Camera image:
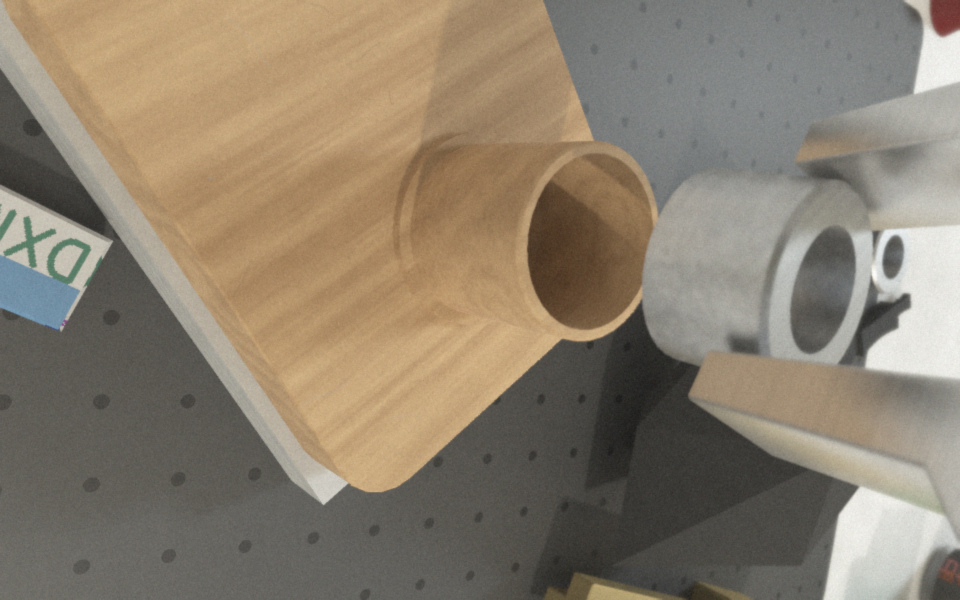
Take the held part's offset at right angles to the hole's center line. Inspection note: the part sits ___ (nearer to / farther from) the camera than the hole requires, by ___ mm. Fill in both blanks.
Farther from, 2.1 mm
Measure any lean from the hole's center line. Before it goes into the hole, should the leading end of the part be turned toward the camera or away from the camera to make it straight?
away
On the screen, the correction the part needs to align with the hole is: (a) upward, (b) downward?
(a) upward
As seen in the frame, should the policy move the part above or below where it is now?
Above
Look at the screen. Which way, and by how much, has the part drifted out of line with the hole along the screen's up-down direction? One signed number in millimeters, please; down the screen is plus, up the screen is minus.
+1.2 mm
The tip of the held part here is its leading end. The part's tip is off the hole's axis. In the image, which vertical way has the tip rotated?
Up
